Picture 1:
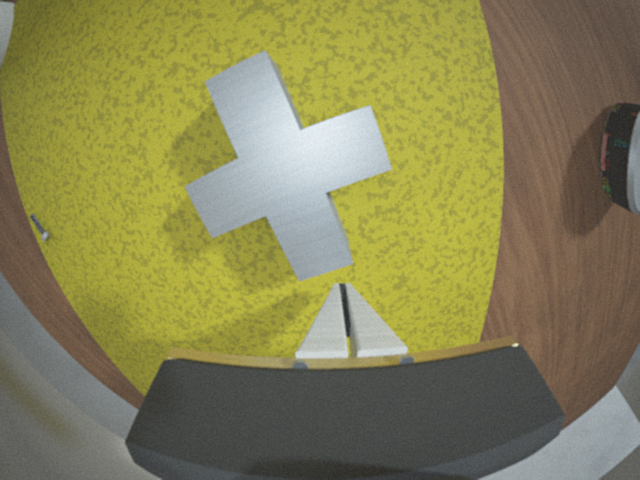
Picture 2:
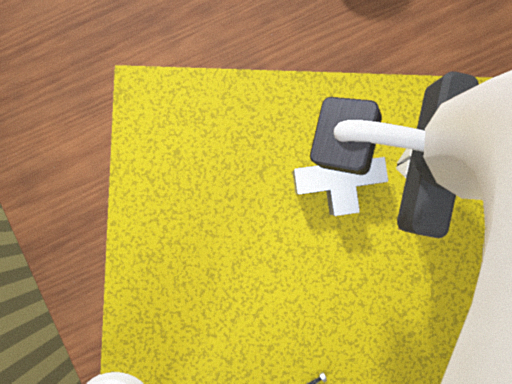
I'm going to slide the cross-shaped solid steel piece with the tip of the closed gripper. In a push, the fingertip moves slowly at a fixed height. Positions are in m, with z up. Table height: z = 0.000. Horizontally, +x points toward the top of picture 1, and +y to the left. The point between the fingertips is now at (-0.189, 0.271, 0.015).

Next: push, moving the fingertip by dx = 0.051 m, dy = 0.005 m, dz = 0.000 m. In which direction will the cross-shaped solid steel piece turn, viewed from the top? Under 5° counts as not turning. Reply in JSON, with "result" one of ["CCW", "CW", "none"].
{"result": "CCW"}

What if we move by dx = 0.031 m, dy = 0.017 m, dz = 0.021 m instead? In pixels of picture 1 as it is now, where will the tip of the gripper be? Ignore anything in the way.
(304, 256)
